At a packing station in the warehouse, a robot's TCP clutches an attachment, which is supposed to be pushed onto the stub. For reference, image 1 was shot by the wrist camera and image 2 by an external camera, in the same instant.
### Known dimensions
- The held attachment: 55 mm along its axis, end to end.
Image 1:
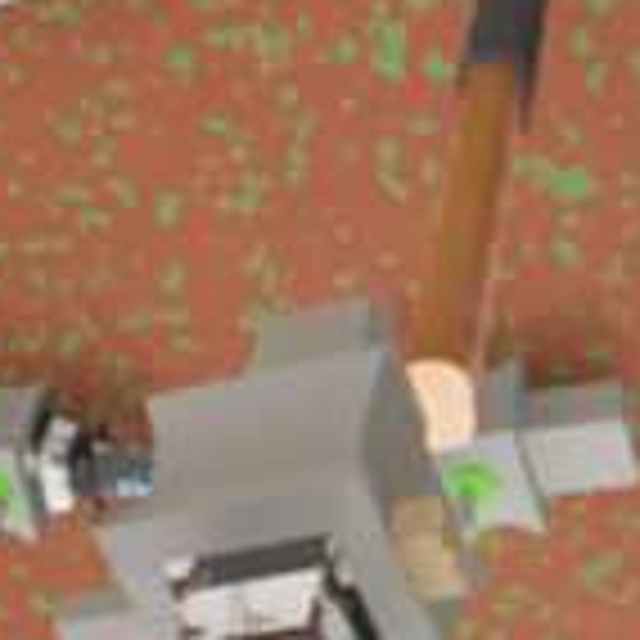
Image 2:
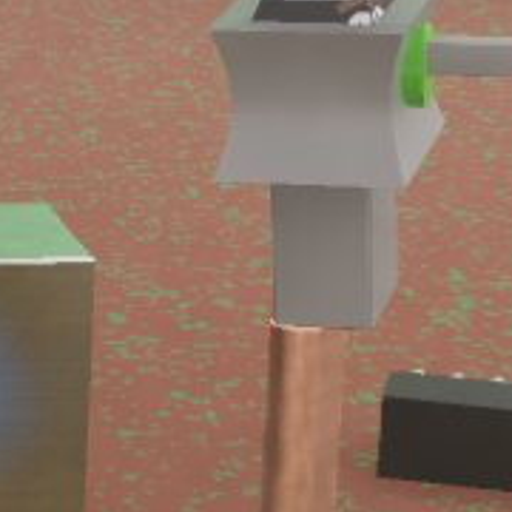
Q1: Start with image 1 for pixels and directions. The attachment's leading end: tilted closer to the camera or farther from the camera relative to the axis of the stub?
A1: Farther

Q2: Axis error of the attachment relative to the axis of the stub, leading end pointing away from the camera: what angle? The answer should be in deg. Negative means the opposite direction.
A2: 6

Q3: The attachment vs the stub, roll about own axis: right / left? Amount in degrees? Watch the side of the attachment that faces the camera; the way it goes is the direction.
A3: 16° left

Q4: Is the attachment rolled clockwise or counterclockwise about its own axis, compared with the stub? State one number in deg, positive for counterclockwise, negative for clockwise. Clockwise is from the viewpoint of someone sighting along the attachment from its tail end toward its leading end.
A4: 16

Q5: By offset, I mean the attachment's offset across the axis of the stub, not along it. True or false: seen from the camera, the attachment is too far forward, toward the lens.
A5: True

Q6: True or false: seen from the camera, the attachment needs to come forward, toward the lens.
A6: False
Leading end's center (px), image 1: [348, 373]
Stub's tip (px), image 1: [436, 406]
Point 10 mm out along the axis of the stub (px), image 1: [422, 484]
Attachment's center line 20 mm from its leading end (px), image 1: [313, 524]
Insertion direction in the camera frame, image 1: [0.00, -0.53, 0.85]
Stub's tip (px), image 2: [309, 318]
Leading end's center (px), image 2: [336, 305]
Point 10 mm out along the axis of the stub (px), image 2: [315, 228]
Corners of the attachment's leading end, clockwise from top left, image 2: [302, 280], [398, 285], [373, 331], [272, 326]
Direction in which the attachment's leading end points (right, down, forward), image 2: [0.05, 0.95, 0.30]
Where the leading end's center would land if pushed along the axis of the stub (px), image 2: [333, 345]
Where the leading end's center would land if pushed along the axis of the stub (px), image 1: [356, 341]

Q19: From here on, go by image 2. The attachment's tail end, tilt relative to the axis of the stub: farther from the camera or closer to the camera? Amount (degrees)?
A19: 4° closer

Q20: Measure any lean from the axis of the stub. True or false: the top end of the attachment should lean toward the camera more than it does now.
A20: False
